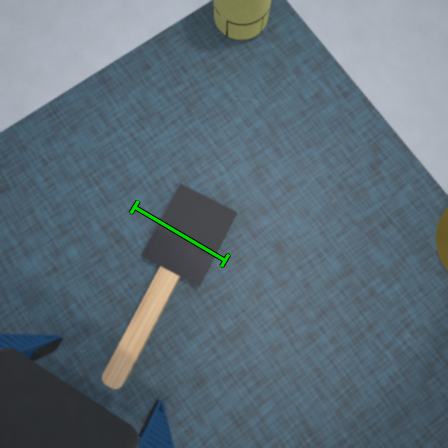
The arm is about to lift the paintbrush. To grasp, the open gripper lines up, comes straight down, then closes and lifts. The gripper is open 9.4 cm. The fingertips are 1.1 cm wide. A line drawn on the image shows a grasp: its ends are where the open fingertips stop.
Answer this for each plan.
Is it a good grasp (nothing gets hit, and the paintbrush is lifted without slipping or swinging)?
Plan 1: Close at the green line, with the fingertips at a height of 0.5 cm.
Yes.
